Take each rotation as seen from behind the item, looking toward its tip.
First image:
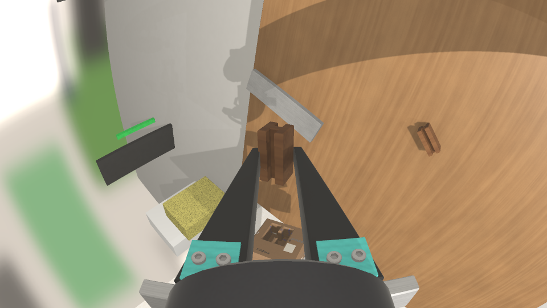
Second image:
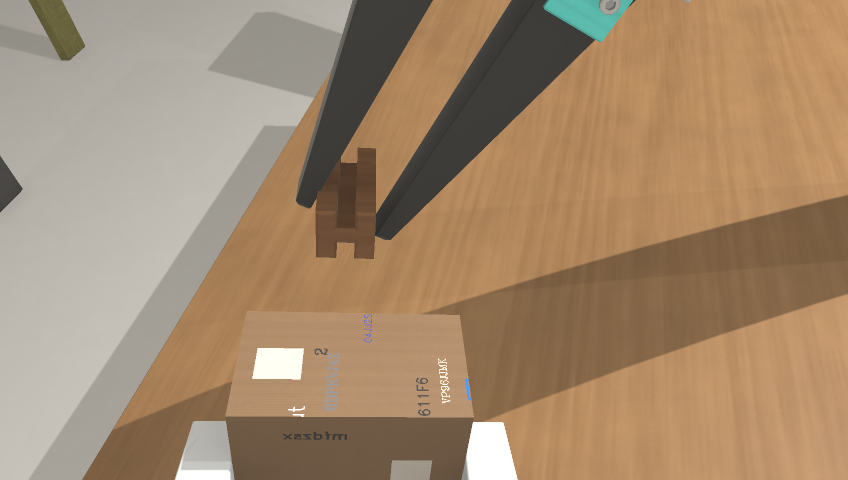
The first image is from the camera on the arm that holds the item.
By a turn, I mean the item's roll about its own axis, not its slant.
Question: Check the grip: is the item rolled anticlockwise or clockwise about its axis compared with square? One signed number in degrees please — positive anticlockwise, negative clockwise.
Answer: -25

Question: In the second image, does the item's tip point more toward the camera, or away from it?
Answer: Toward

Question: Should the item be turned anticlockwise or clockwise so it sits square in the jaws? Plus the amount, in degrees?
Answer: 25° anticlockwise
